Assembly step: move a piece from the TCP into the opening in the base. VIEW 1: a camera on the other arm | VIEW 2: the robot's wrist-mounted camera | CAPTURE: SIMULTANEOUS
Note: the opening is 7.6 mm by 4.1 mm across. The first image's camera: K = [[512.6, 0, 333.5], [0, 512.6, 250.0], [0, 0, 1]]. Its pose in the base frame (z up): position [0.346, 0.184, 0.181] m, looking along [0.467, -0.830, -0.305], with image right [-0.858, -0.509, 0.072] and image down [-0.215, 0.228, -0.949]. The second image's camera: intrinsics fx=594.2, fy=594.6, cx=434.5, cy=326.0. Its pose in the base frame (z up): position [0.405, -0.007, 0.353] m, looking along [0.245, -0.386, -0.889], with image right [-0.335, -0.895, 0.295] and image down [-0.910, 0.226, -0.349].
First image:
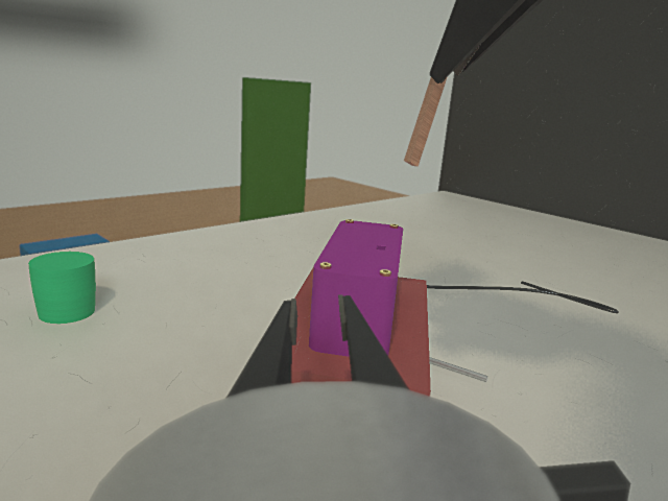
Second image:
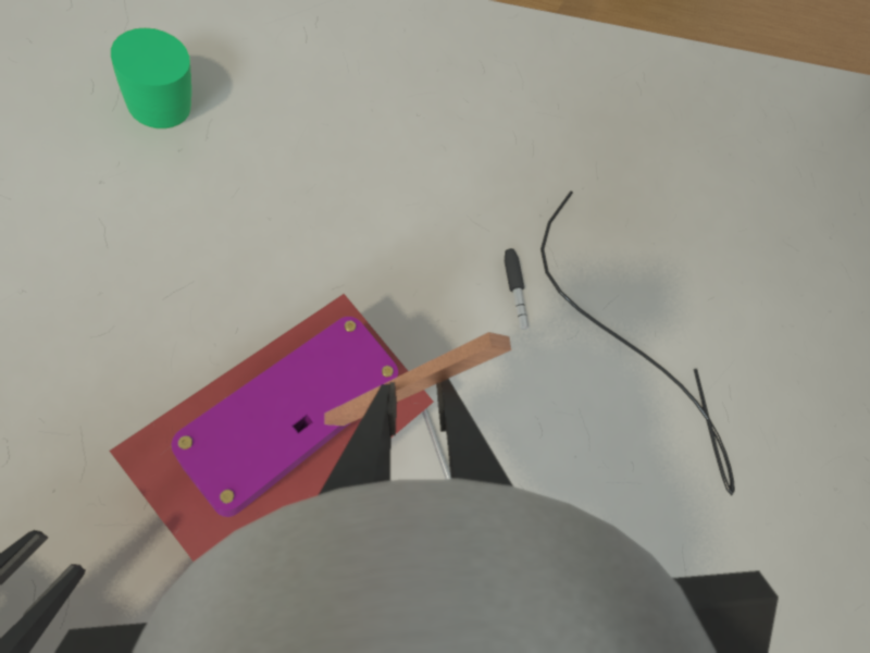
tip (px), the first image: (410, 163)
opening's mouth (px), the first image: (381, 247)
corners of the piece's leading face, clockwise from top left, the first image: (403, 160), (409, 161), (418, 166), (411, 165)
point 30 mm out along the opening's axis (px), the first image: (387, 188)
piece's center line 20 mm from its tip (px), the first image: (423, 123)
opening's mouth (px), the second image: (303, 423)
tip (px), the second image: (333, 419)
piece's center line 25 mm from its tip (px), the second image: (373, 400)
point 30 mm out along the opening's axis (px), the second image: (310, 407)
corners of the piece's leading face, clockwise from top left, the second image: (324, 413), (342, 415), (343, 425), (324, 424)
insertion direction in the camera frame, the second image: [-0.30, 0.35, 0.89]
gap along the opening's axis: 43.1 mm
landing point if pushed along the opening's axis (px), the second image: (318, 441)
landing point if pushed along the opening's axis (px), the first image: (400, 249)

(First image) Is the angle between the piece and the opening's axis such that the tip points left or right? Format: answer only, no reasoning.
left

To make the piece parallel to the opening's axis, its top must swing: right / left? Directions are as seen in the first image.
left

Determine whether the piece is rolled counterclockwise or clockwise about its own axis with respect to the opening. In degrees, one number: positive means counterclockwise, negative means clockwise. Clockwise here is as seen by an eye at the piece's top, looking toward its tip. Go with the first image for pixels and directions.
-37

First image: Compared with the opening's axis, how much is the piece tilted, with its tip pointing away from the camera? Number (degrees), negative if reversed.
-19

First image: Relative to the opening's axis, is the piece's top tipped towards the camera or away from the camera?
away

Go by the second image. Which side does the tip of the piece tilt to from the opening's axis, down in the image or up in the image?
down

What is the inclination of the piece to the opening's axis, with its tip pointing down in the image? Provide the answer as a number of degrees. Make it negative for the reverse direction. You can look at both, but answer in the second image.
4
